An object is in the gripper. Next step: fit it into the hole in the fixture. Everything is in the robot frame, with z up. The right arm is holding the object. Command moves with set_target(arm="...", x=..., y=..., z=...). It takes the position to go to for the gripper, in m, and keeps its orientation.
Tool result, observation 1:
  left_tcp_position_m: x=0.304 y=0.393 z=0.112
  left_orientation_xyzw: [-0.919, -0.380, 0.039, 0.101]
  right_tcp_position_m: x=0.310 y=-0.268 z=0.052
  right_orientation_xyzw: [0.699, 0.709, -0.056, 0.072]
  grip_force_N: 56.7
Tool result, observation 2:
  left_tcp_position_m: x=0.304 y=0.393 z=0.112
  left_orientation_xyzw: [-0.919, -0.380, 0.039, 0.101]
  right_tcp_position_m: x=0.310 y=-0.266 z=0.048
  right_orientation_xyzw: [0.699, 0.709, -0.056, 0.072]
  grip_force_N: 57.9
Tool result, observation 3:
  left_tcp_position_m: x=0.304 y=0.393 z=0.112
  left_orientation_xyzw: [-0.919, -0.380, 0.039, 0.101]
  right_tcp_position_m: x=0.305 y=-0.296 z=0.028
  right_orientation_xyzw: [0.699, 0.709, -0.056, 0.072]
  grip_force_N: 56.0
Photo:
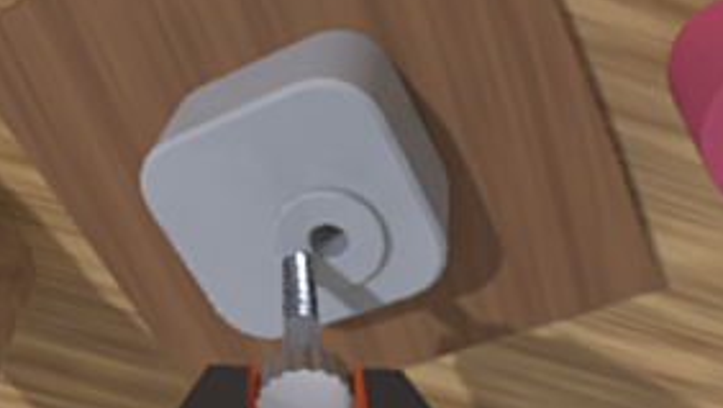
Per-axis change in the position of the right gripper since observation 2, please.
x=-0.005 y=-0.030 z=-0.020

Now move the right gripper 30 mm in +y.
set_target(arm="right", x=0.305, y=-0.266, z=0.028)
